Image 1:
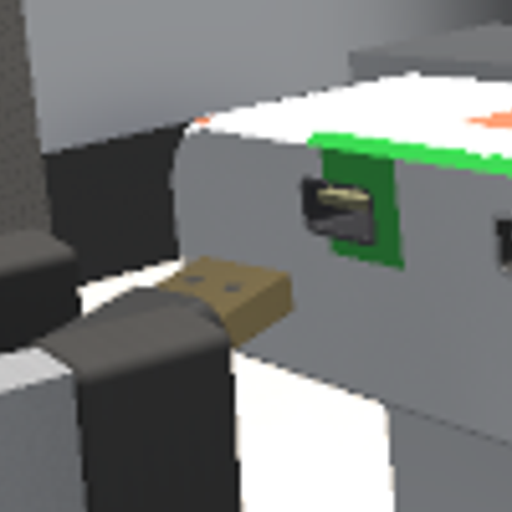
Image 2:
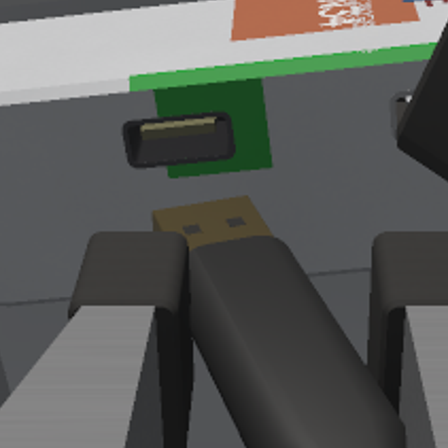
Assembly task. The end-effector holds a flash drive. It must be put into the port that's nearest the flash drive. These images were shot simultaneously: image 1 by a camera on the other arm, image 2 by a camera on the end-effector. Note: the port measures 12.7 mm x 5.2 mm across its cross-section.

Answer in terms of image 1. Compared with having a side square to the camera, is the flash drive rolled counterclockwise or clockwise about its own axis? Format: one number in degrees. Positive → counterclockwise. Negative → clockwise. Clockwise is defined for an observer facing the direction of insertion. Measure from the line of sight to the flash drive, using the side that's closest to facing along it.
-33
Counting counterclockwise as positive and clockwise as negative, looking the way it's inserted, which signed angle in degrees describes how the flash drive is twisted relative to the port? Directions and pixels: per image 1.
-6°
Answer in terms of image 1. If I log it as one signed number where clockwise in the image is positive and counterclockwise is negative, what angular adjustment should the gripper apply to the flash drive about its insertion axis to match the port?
-6°
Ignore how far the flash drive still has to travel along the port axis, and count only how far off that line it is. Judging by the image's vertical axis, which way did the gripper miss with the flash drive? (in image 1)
Down
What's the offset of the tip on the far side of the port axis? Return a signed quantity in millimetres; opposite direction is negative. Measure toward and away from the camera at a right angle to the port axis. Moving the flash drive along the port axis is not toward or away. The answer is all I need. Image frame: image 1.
-2
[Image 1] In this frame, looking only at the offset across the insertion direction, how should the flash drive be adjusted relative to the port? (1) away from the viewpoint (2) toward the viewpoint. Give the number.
1
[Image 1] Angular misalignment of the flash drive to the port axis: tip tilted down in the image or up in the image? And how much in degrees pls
12 deg up
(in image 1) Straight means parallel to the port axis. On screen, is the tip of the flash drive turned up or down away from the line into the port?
up
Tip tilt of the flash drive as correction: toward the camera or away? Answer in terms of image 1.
As correction, the tip should be tilted 16° toward the camera.
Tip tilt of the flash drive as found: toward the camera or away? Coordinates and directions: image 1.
As found, the tip is tilted 16° away from the camera.
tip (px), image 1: (248, 282)
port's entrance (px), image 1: (337, 211)
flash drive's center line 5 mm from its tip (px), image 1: (219, 300)
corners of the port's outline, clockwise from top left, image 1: (303, 182), (368, 194), (373, 241), (308, 226)
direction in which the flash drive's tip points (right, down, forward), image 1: [0.60, -0.27, 0.75]
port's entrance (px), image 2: (179, 140)
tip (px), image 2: (200, 217)
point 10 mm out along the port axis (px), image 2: (173, 171)
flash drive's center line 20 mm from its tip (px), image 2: (252, 310)
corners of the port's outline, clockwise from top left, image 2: (126, 126), (225, 116), (230, 153), (133, 164)
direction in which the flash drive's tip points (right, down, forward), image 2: [-0.33, -0.58, 0.75]
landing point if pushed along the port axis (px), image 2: (206, 169)
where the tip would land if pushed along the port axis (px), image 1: (356, 253)
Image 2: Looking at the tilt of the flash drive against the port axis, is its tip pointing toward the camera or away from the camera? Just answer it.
toward
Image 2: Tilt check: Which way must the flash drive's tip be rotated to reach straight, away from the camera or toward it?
The tip must be rotated 2° away from the camera.
